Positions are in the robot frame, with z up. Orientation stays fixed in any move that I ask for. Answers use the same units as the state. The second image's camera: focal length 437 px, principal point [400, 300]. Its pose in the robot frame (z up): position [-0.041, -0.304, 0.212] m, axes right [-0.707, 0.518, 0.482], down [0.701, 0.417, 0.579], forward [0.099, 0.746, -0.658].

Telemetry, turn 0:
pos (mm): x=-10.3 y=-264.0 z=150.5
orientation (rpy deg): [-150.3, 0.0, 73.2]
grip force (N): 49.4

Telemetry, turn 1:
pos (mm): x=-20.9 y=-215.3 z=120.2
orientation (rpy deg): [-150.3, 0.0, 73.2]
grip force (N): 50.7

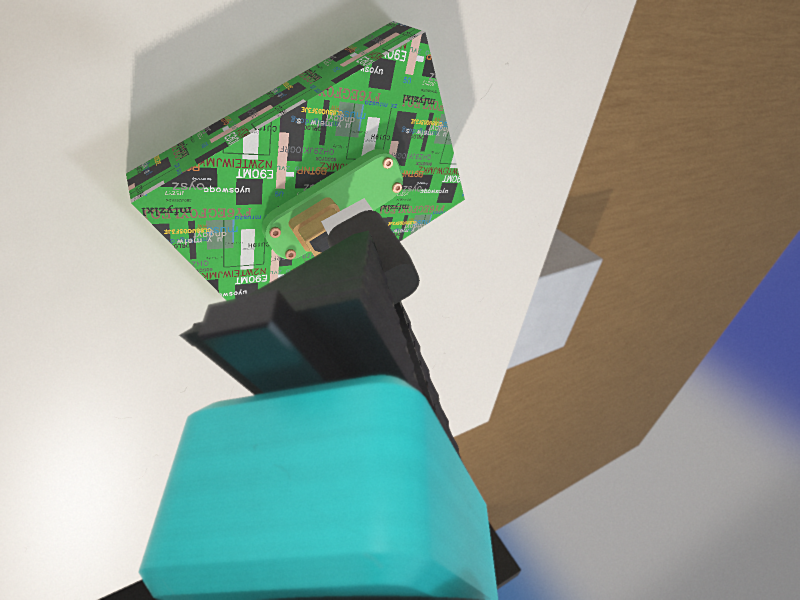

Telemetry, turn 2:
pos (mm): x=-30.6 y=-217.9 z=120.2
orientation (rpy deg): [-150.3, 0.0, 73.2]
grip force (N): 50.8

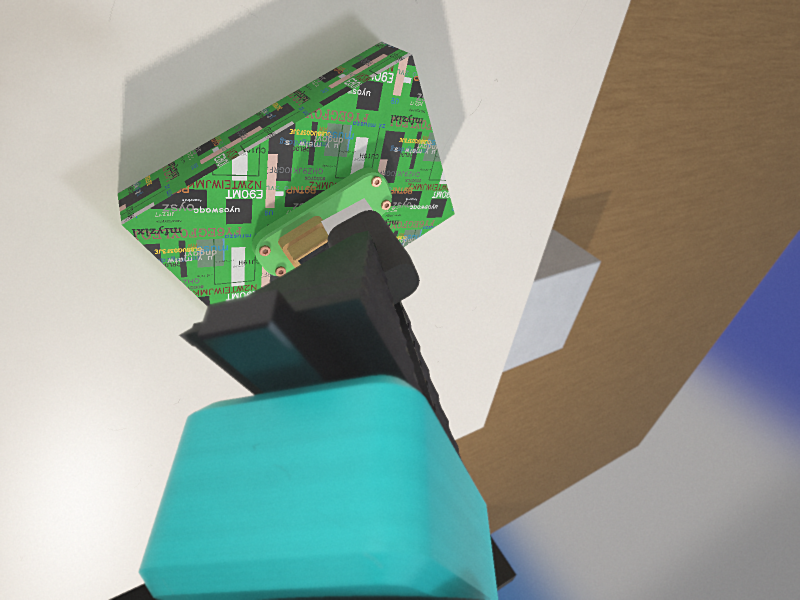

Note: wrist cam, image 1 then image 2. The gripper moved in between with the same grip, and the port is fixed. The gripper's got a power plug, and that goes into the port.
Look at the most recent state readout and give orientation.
[-150.3, 0.0, 73.2]
